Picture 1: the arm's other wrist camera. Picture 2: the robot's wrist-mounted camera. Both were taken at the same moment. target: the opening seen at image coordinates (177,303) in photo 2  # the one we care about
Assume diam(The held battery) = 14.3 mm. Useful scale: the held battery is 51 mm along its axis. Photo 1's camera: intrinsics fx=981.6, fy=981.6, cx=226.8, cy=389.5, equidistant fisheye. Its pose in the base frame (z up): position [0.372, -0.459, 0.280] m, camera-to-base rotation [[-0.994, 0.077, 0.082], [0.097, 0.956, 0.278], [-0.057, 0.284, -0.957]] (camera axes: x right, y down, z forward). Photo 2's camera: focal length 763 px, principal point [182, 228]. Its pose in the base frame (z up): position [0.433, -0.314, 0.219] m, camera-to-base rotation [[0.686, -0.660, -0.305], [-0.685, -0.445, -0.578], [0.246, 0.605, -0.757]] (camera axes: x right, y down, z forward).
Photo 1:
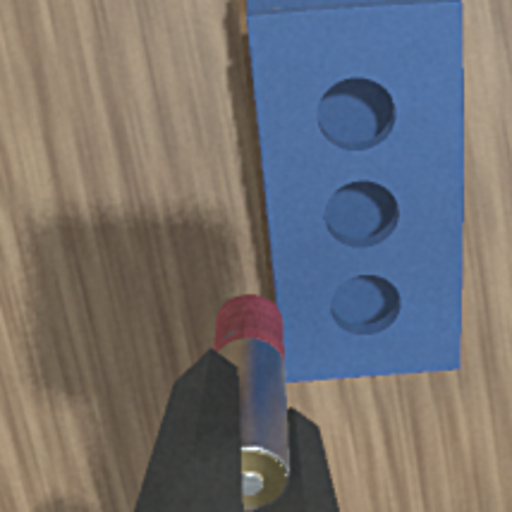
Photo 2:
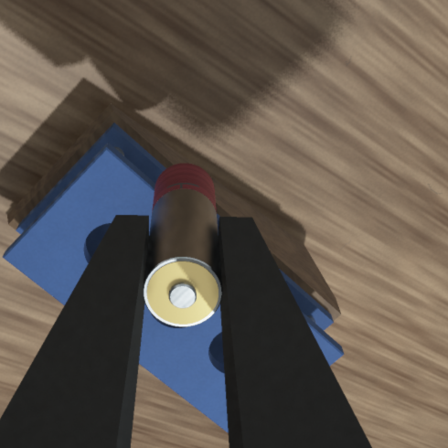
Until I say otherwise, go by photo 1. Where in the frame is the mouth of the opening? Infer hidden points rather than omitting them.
[361, 214]

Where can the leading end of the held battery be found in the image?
[249, 321]

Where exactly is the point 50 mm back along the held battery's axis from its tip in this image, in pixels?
[248, 480]

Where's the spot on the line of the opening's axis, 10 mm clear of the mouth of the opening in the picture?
[366, 237]

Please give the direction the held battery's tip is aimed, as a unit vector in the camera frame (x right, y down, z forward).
[0.02, -0.60, 0.80]

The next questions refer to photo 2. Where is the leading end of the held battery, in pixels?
[184, 190]

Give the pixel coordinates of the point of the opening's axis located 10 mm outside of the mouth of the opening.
[176, 323]

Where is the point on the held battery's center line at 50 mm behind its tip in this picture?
[182, 293]

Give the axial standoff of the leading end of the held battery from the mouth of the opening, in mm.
3.9 mm

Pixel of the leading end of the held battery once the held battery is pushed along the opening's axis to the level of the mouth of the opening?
[184, 184]

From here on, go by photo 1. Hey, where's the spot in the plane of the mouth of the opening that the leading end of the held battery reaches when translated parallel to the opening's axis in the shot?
[249, 312]

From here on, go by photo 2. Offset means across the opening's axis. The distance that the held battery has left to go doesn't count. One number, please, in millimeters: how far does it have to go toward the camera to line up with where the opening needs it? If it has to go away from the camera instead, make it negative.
-33.0 mm

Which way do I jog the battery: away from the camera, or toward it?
away

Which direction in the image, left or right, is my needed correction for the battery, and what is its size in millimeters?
Left, 1.0 mm

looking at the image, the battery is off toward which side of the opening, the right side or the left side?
the right side

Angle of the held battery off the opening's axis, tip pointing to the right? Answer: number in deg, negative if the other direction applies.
0

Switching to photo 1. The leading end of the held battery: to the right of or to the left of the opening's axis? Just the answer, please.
Left
